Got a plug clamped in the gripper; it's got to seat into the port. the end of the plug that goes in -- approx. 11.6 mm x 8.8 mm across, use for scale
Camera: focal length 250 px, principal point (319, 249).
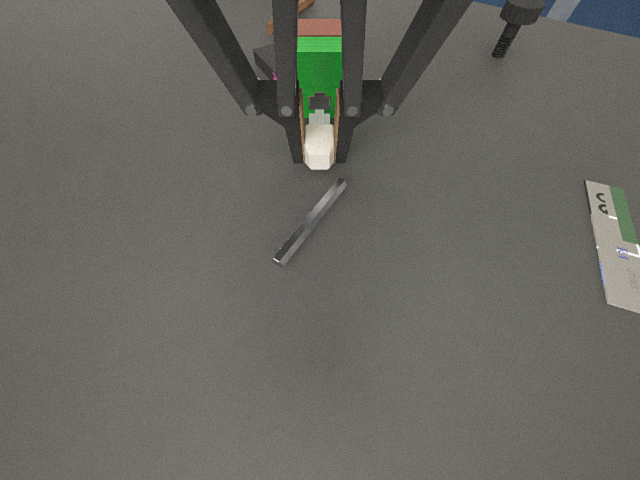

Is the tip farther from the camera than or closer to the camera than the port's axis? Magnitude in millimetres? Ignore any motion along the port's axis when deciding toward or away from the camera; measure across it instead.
farther, 2.4 mm

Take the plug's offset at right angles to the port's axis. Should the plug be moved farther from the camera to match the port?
No

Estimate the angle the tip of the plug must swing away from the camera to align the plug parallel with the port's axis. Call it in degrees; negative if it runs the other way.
0

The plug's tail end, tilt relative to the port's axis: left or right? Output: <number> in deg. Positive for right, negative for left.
0
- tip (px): (319, 118)
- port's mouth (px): (319, 103)
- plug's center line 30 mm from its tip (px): (319, 154)
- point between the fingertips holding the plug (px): (319, 154)
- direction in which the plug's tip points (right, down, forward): [0.00, -0.87, 0.49]
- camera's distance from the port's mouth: 17.1 cm
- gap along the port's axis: 11.2 mm
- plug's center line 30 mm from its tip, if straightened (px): (319, 154)
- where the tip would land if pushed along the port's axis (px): (319, 107)
